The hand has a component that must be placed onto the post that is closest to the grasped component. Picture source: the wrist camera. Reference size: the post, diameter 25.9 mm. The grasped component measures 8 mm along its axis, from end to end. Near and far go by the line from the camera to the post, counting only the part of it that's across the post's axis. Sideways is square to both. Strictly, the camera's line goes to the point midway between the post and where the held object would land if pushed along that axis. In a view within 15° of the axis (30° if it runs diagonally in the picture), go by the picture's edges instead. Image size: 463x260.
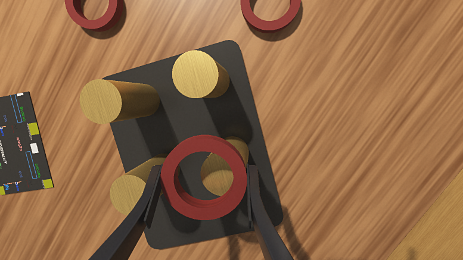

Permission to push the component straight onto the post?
Not yet. Swing the component's rear end 5.9 degrees to the left, pivoting on its leading end. Move the component 8 mm to the right. Then guide it straight on.

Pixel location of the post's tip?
x=222, y=174

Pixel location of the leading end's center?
x=205, y=174

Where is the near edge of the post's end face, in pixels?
x=233, y=155

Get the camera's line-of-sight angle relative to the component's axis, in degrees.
23.1 degrees

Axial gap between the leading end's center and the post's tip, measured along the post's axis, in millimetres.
10 mm

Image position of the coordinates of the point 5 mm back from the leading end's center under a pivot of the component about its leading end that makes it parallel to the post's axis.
x=203, y=177

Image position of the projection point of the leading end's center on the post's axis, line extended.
x=219, y=180

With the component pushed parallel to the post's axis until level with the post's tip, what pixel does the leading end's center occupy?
x=209, y=168

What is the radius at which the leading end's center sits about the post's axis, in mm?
8 mm
